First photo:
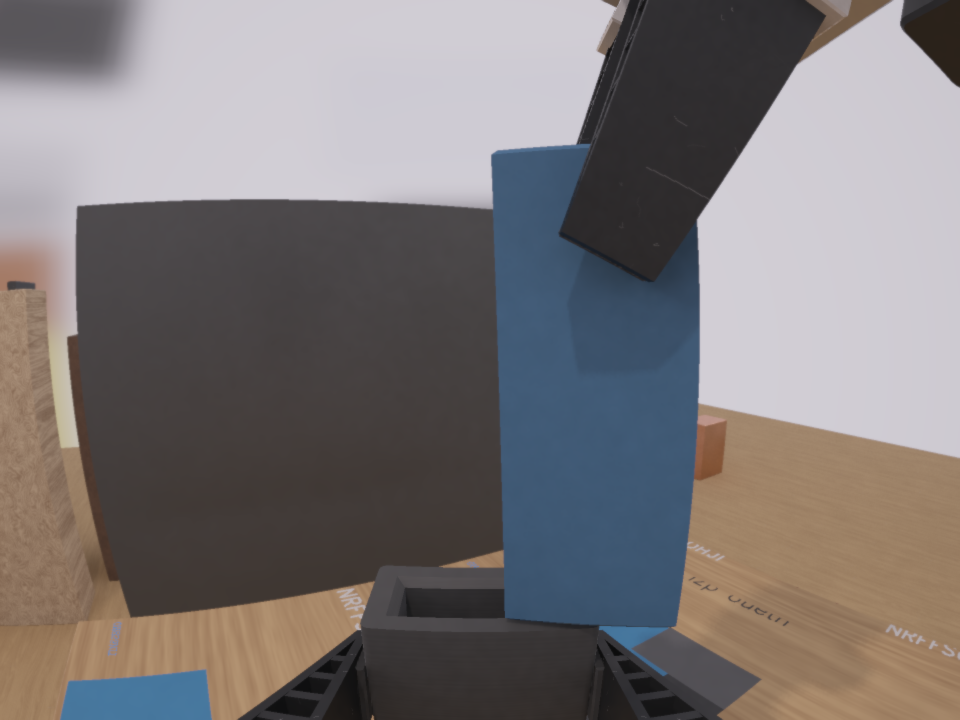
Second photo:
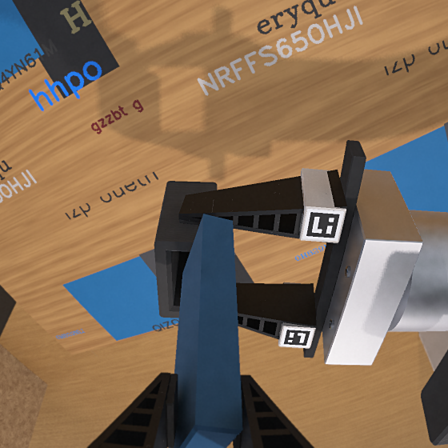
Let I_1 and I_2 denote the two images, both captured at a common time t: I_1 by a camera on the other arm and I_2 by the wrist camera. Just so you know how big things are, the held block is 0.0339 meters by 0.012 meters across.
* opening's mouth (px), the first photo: (480, 596)
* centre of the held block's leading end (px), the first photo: (591, 611)
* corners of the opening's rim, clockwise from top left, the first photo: (404, 580), (555, 580), (563, 610), (396, 610)
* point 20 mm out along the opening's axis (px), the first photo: (480, 515)
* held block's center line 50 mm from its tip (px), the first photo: (599, 370)
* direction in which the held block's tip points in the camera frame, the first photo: [0.04, 0.99, 0.13]
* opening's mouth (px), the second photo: (185, 283)
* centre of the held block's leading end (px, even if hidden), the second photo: (206, 246)
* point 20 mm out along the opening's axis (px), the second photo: (183, 316)
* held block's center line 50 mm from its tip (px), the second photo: (203, 344)
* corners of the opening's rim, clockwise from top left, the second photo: (170, 253), (200, 255), (199, 309), (173, 308)
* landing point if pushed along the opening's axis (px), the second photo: (206, 245)
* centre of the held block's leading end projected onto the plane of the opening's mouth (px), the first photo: (591, 615)
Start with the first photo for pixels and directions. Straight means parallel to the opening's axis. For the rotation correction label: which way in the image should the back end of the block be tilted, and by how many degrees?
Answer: Right, 2°
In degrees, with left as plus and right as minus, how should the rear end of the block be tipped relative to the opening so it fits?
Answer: -2°
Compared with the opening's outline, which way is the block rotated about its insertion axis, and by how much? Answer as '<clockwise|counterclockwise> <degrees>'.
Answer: clockwise 15
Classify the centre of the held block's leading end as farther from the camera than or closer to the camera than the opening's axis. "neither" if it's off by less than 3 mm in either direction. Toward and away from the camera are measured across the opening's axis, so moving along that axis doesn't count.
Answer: closer
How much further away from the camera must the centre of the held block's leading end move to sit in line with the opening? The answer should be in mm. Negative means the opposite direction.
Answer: 6.1
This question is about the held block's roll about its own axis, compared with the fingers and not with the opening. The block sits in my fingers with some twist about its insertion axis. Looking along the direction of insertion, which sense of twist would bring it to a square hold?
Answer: Counterclockwise
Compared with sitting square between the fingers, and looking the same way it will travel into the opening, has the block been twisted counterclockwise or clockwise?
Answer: clockwise
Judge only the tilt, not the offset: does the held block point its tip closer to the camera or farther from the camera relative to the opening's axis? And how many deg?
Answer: farther, 1 deg
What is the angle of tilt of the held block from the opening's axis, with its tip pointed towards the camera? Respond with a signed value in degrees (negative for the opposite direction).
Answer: -1
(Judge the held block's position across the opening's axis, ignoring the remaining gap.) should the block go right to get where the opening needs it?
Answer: no
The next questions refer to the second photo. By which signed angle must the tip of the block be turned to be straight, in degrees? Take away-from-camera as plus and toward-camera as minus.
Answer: +2°
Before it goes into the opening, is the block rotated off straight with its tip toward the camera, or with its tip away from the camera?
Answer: It's rotated with its tip toward the camera.
